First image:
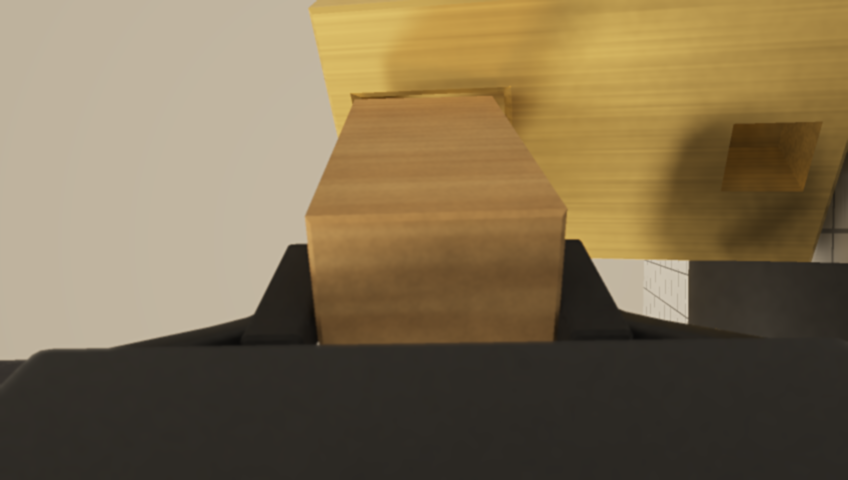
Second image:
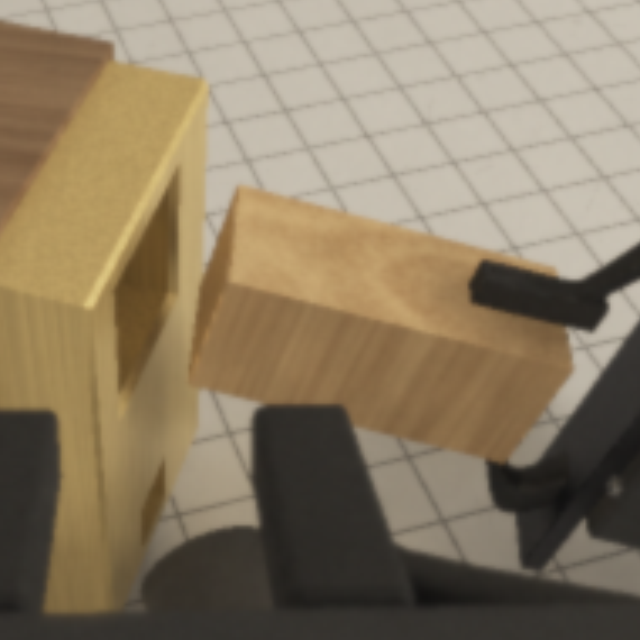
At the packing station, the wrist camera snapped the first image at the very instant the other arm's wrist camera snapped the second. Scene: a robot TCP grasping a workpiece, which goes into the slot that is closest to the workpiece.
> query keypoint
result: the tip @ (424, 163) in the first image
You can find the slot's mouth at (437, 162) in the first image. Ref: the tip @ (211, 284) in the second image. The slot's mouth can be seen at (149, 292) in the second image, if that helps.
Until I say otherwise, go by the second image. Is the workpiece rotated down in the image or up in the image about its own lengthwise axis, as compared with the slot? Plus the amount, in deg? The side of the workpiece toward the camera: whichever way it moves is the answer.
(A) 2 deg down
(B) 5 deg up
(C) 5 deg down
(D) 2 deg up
B
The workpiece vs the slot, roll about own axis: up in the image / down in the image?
Up
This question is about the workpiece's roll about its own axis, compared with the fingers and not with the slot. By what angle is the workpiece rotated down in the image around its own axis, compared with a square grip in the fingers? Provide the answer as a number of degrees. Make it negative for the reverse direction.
0
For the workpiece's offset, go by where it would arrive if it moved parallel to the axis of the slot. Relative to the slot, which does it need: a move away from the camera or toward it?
toward
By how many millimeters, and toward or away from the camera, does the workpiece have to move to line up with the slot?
4.4 mm toward the camera.
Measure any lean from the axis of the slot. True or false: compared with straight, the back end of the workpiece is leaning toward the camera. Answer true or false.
false
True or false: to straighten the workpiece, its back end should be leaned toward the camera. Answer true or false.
true
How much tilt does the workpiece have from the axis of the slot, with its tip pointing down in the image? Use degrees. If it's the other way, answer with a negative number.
-1
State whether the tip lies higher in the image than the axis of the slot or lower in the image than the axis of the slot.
Higher
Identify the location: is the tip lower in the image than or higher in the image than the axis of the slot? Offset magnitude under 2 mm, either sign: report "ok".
Higher
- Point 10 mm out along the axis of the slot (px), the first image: (430, 182)
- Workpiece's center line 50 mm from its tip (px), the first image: (431, 249)
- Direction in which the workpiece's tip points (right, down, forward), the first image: [-0.02, -0.41, 0.91]
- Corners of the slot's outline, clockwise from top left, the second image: (176, 175), (176, 295), (122, 407), (117, 290)
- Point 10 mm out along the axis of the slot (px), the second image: (193, 303)
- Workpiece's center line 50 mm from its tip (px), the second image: (428, 340)
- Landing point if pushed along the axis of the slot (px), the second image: (159, 272)
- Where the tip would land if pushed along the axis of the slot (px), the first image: (433, 140)
